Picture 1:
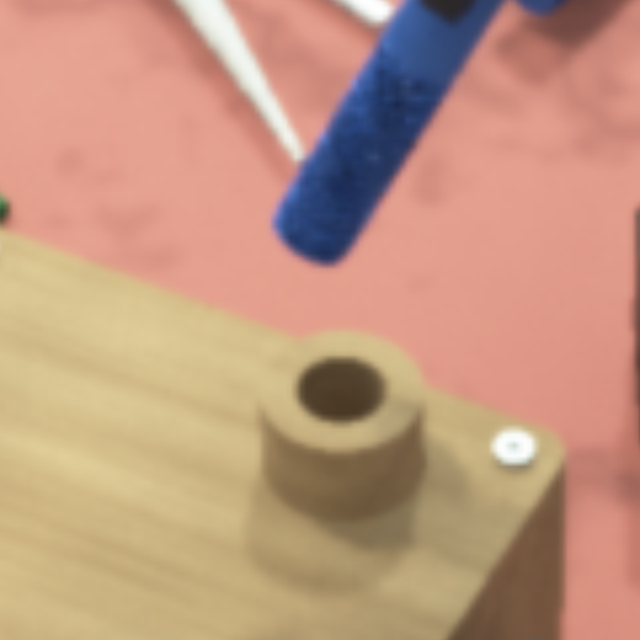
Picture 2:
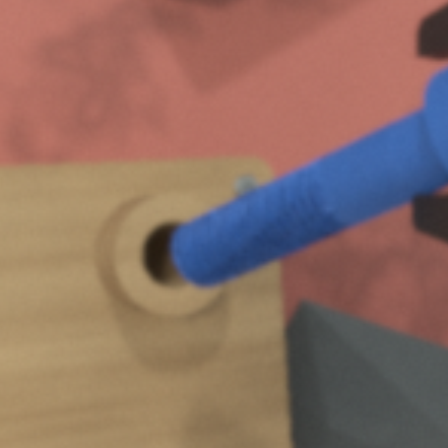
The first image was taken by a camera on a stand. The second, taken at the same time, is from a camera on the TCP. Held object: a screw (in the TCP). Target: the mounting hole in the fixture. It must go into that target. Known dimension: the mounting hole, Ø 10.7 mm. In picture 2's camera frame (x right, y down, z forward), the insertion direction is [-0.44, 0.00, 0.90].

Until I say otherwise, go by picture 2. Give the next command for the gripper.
Swing the screw's rear end 18.6° down in the image and 20.6° toward the camera, pivoting on its leading end. Shift the screw 3.9 mm away from the camera. Then slide it straight in.
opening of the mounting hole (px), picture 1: (341, 389)
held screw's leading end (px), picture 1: (309, 237)
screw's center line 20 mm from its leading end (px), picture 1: (386, 110)
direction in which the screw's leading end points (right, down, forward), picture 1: [-0.41, 0.79, 0.45]
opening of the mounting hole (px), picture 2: (174, 254)
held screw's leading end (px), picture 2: (198, 255)
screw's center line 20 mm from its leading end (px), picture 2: (297, 210)
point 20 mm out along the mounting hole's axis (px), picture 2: (219, 256)
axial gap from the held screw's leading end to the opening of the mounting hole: 21.9 mm
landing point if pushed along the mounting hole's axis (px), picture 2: (150, 253)
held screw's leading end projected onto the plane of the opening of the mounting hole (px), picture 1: (313, 376)

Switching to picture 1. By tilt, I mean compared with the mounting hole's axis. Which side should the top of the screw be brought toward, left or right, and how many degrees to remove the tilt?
Left, 27.1°

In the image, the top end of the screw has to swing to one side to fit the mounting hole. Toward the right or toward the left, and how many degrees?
Toward the left, 27.1°
